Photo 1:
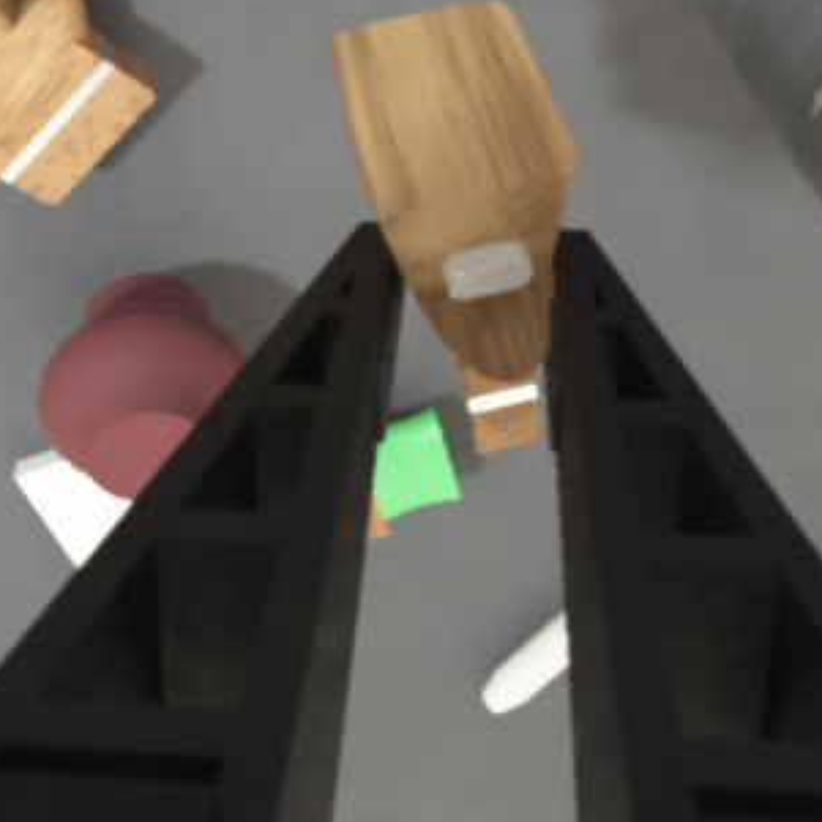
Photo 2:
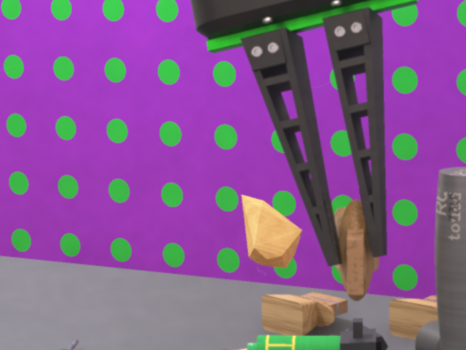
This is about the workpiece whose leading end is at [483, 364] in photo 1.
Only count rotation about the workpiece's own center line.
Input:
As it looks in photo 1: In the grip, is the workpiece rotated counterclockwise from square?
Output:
yes
